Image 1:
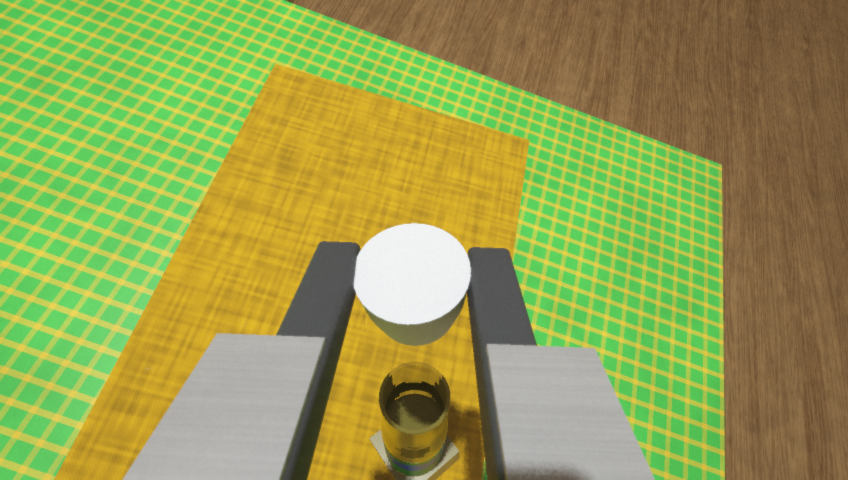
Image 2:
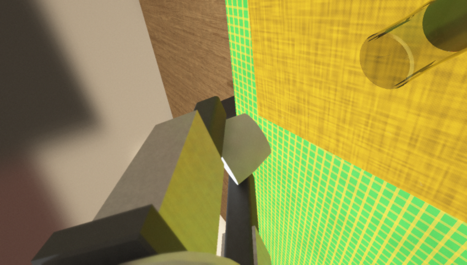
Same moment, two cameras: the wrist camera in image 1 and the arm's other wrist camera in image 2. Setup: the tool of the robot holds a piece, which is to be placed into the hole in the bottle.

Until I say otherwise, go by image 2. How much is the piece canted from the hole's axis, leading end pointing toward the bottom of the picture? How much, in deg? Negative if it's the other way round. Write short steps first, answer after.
Leading end at [256, 133]
20 mm back along its center line: [225, 154]
If it were straight, that would be at [223, 152]
The difference has a component of 2.5 px toward the bottom of the picture
At about 1.93 px/mm, that's 2.5 / 1.93 = 1.3 mm
Its back end leans asin(1.3 / 20) = 4° that way, so its leading end points toward the top of the picture
Answer: -4

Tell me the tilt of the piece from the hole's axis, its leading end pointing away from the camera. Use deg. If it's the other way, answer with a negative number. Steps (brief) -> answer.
If it were straight, the piece would be seen about 75° from end-on
It's seen about 76° from end-on
Its back end leans 76 - 75 = 1° further from the camera, so its leading end points nearer to the camera
Answer: -1
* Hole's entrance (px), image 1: [414, 395]
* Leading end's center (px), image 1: [416, 308]
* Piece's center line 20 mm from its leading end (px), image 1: [412, 275]
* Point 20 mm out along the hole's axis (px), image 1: [414, 382]
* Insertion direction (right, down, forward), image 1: [-0.02, 0.59, 0.81]
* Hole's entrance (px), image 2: [383, 62]
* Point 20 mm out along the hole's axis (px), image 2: [357, 77]
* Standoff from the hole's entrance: 89.0 mm
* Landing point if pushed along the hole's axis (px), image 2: [381, 62]
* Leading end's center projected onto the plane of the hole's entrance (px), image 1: [415, 393]

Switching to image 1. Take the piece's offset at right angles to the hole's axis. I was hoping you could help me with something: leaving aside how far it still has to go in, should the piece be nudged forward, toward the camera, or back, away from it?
forward

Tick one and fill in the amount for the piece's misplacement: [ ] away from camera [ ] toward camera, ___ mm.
Away from camera, 1.0 mm
